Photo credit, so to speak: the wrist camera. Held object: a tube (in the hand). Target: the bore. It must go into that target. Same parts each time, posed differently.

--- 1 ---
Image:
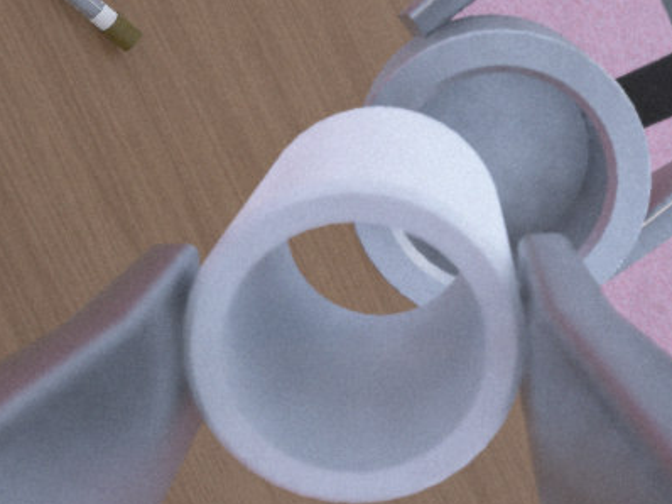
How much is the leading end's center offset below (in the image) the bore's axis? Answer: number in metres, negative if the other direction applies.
-0.0005
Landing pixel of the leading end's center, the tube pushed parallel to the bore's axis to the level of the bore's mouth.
(386, 182)

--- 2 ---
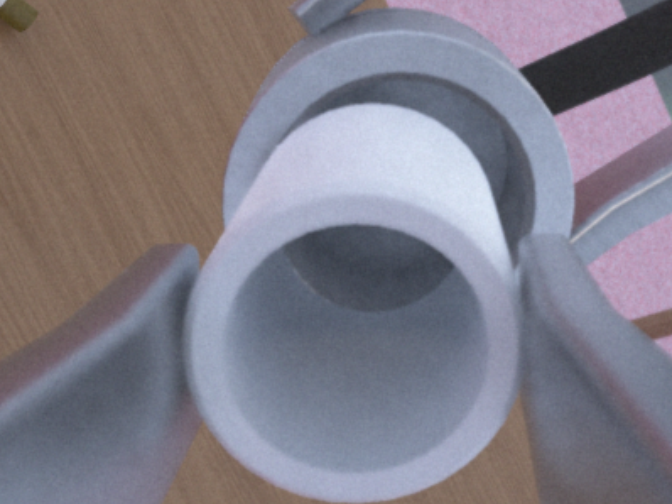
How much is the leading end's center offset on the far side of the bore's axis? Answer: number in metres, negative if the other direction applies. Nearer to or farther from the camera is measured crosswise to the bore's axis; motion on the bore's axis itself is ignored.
0.0011
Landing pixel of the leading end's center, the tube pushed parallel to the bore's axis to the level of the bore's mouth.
(373, 215)

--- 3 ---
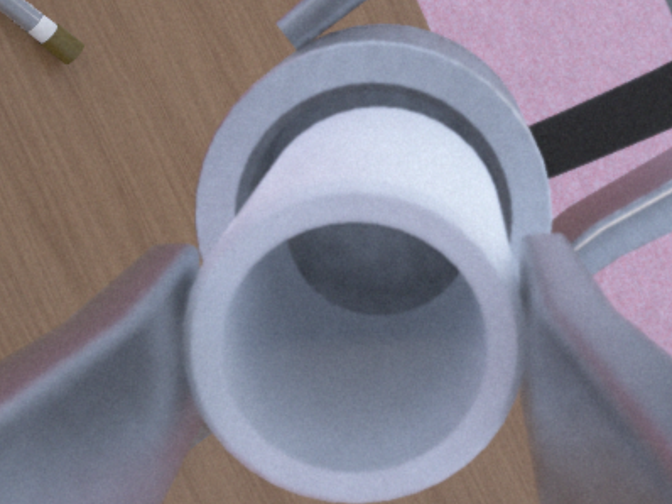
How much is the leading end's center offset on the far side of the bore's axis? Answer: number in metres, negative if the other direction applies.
0.0004
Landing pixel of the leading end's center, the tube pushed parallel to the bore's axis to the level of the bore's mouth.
(380, 223)

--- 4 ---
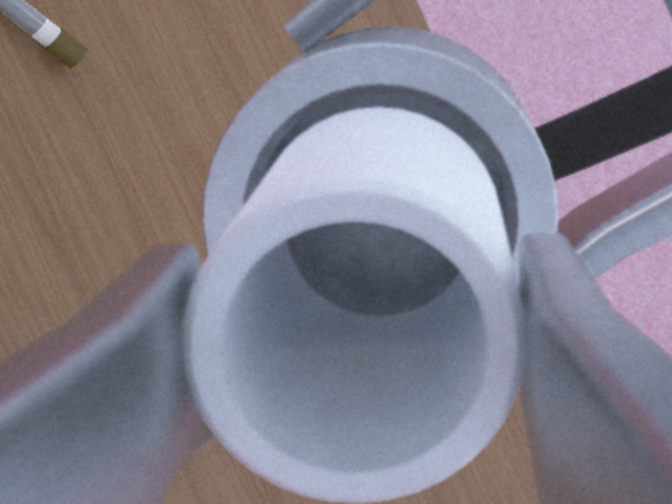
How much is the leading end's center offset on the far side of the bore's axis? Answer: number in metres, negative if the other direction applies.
0.0003
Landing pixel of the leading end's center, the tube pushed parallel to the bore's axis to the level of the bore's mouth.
(380, 222)

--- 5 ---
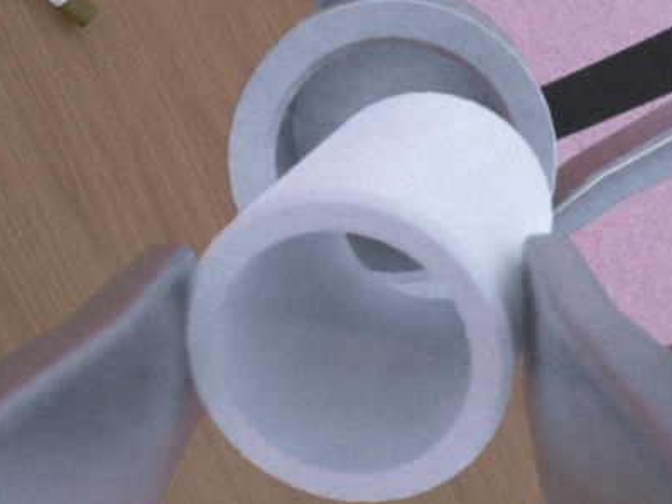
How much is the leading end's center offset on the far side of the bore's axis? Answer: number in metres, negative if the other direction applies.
0.0025
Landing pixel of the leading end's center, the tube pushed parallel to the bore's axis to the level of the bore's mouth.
(431, 181)

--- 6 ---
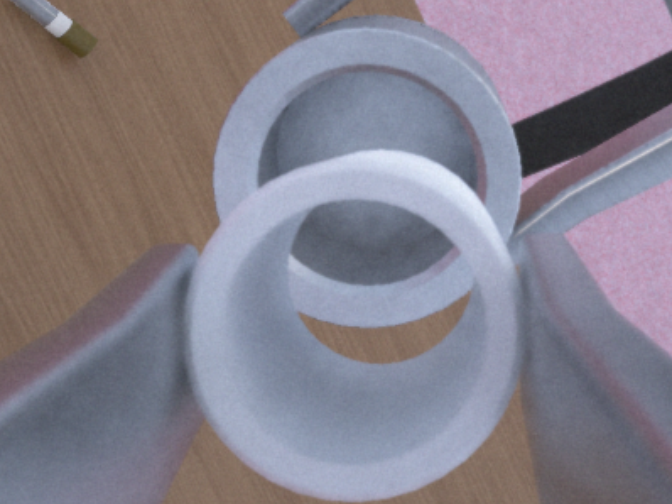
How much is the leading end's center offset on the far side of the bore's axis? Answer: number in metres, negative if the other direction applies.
0.0062
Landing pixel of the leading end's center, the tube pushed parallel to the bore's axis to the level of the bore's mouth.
(389, 221)

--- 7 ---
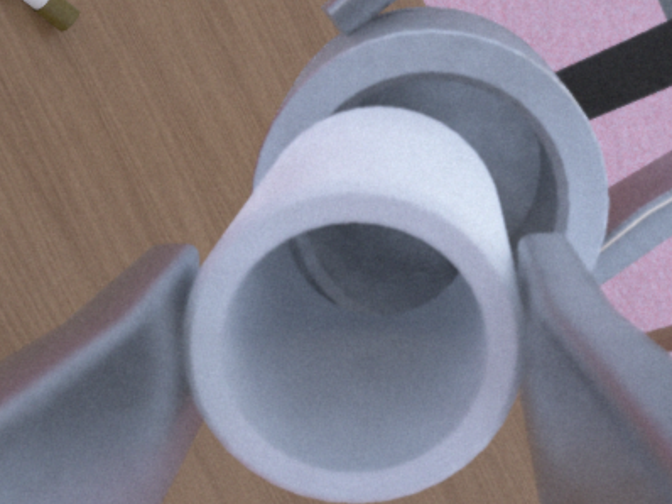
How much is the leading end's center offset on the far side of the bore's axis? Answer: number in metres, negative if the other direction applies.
0.0026
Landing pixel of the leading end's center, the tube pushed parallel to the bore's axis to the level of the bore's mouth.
(380, 224)

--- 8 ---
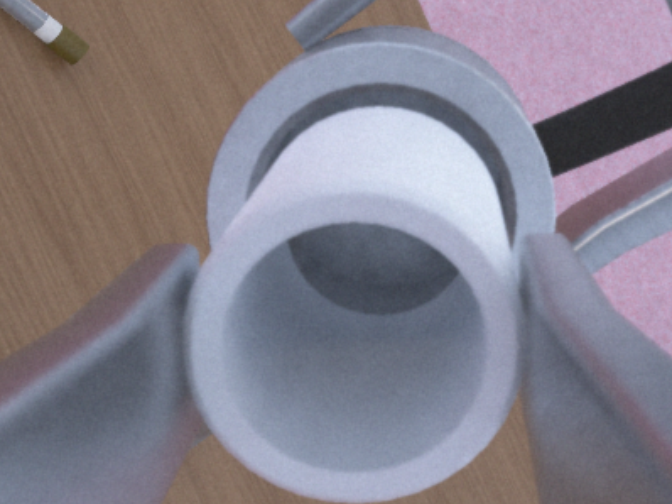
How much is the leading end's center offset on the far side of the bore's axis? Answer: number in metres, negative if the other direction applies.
0.0000
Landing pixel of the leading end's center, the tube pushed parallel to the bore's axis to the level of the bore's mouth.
(382, 217)
